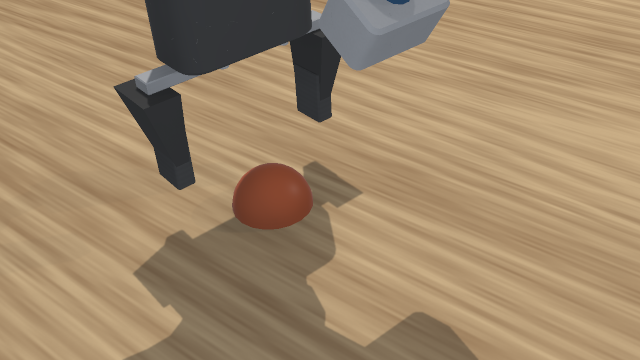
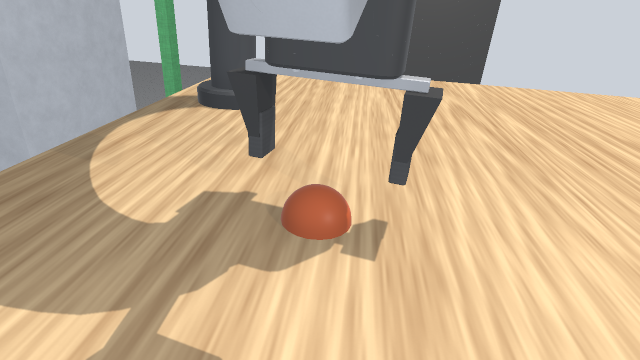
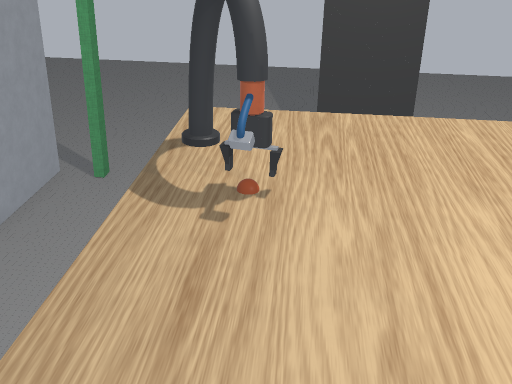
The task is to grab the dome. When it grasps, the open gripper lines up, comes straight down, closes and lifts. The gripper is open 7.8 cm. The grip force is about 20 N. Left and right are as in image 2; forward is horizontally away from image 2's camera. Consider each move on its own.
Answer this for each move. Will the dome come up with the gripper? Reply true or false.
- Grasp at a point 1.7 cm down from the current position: false
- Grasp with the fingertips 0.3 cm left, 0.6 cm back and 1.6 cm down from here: false
